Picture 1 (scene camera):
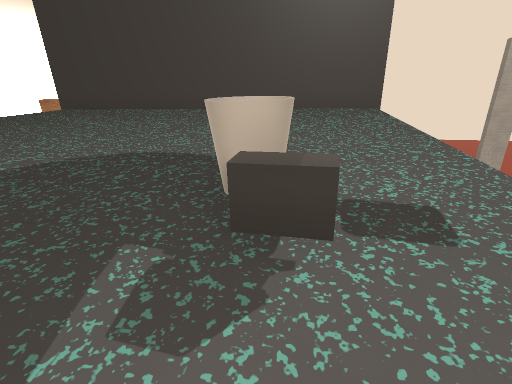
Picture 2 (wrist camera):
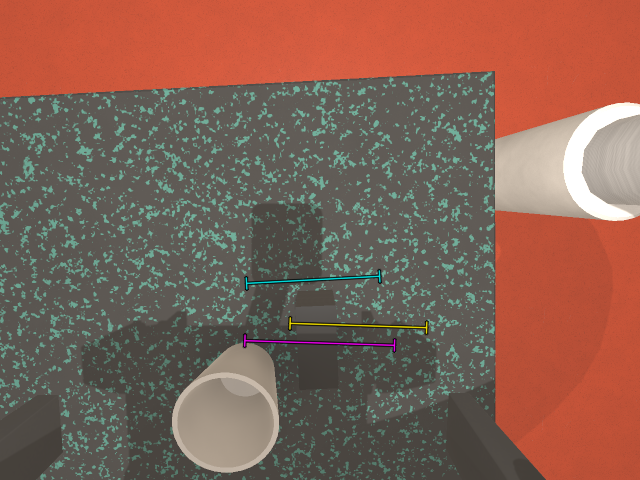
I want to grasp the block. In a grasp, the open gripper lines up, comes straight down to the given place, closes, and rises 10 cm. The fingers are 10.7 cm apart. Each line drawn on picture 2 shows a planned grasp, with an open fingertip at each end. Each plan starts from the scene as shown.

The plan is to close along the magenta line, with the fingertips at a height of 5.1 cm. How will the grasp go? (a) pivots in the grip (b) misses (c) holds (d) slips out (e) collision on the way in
b

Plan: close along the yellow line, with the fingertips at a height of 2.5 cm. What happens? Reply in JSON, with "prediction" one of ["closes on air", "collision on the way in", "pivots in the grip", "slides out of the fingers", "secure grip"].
{"prediction": "secure grip"}

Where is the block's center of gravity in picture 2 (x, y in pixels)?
(316, 336)
